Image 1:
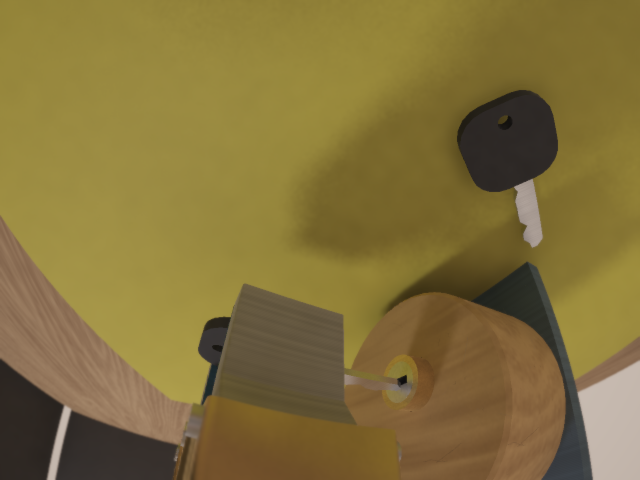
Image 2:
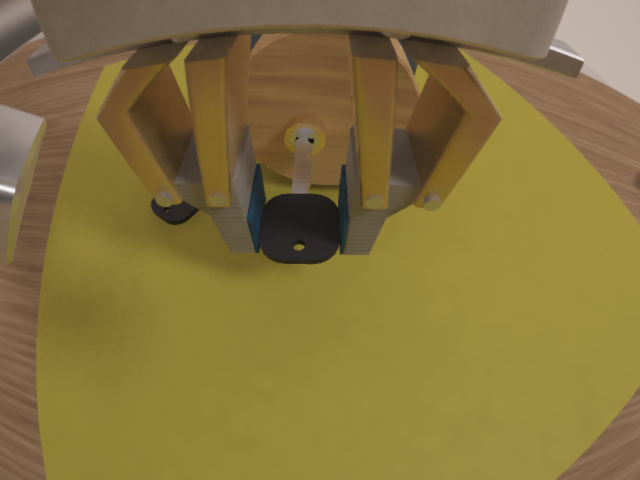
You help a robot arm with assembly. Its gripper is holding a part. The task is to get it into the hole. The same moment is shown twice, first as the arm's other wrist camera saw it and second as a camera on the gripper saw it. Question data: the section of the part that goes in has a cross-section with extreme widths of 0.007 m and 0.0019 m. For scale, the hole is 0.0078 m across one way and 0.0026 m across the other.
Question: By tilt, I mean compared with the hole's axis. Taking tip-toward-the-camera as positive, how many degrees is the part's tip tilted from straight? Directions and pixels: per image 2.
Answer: 3 degrees

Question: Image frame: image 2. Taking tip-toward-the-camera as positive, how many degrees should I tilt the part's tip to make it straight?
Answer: -3 degrees

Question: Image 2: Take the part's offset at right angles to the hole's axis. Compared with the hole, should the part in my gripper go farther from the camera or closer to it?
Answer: It should go farther from the camera.

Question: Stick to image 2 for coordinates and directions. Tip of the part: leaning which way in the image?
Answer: Left
